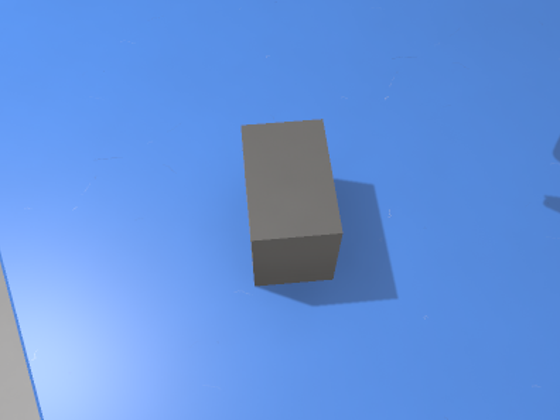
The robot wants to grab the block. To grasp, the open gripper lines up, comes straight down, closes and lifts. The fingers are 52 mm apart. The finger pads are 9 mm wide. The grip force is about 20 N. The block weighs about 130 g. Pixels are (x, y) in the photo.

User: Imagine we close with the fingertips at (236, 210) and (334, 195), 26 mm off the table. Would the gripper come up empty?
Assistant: No
